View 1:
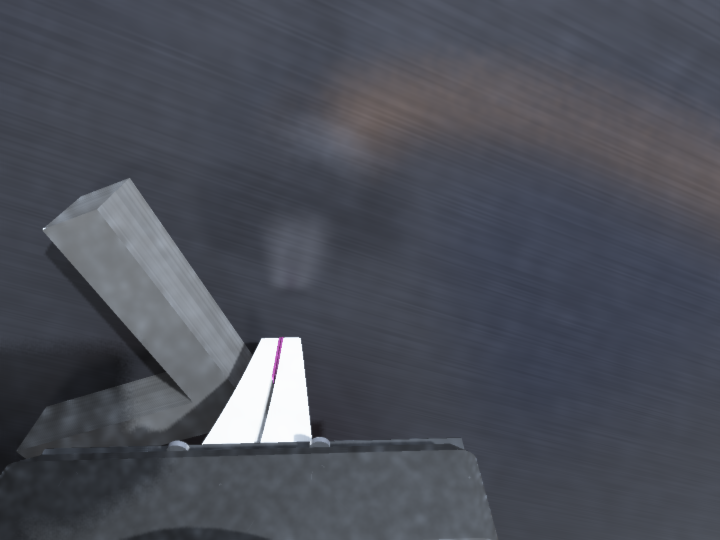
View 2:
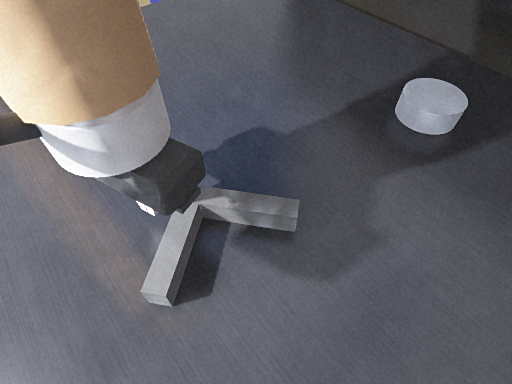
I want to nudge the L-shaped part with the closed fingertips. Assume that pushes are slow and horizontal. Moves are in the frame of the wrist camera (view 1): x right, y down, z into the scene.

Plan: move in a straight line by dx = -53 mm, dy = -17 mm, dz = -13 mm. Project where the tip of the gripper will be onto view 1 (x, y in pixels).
[115, 296]

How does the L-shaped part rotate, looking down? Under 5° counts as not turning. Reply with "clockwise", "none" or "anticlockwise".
anticlockwise
